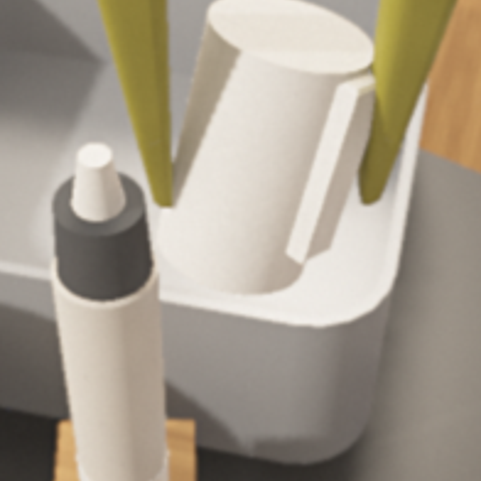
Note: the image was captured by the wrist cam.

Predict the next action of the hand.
Tilt the held cap's top 13 deg to the left and 13 deg nearer to the camera, pivoting on its bottom. Move the held cap 0.0177 m to the left and 0.0244 m further from the camera. Then push it straight on.
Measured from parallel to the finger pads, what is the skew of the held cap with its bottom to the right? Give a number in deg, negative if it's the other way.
-13
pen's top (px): (94,155)
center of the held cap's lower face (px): (230,250)
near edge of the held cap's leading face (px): (240,296)
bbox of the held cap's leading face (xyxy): [157, 208, 303, 296]
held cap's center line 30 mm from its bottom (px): (291,33)
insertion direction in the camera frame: [0.01, 0.66, 0.76]
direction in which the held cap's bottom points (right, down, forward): [-0.21, 0.80, 0.57]
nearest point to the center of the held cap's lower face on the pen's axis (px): (91,126)
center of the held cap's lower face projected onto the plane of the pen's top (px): (229,279)
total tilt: 18 deg
